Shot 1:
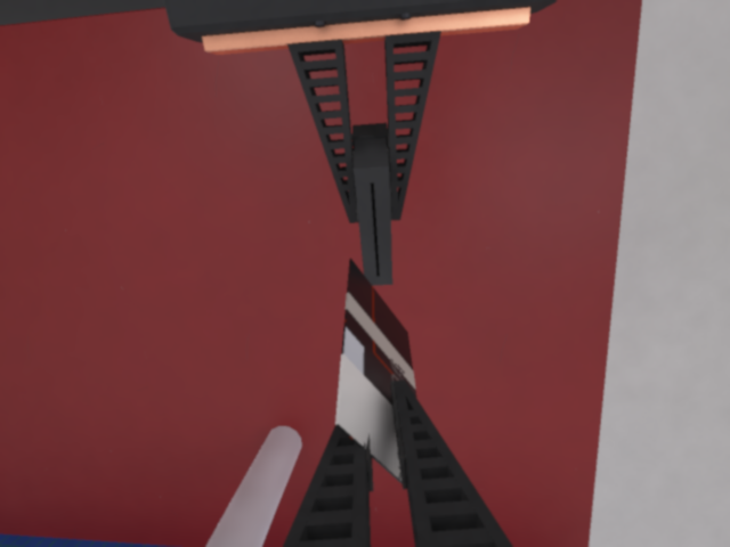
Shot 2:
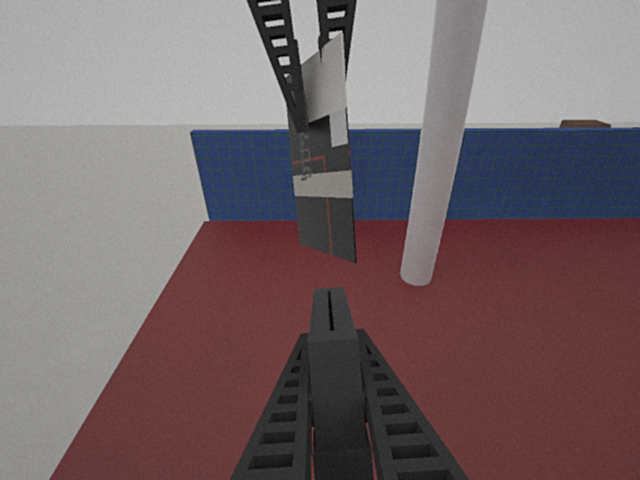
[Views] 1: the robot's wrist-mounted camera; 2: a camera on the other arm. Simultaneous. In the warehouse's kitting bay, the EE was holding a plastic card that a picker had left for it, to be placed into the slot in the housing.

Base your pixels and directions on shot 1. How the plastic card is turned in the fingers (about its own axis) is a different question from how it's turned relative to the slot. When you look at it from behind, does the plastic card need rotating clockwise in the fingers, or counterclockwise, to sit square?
clockwise
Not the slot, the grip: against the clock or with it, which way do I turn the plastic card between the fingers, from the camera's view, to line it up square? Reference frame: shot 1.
with
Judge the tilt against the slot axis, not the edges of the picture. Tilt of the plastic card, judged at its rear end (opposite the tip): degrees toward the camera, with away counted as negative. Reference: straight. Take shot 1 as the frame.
6.9°
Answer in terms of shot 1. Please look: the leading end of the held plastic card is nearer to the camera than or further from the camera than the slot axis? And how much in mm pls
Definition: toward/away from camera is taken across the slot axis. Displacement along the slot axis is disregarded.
25 mm further
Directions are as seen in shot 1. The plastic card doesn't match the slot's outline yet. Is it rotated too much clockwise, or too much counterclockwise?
It's rotated too much counterclockwise.
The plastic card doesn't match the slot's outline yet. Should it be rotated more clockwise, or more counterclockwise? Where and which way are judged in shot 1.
It should be rotated more clockwise.
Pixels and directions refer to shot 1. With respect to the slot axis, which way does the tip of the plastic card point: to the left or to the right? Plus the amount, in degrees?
0.0 degrees
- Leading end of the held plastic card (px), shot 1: (380, 297)
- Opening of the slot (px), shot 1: (375, 234)
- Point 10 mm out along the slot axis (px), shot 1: (375, 246)
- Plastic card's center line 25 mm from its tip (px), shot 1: (382, 332)
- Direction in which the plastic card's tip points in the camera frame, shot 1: [0.01, -0.54, 0.84]
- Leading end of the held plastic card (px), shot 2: (324, 252)
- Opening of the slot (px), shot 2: (330, 306)
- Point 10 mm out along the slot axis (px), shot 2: (328, 282)
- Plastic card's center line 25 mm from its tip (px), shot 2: (319, 200)
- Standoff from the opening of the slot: 20 mm
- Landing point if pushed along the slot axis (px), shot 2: (327, 292)
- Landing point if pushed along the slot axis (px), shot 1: (379, 272)
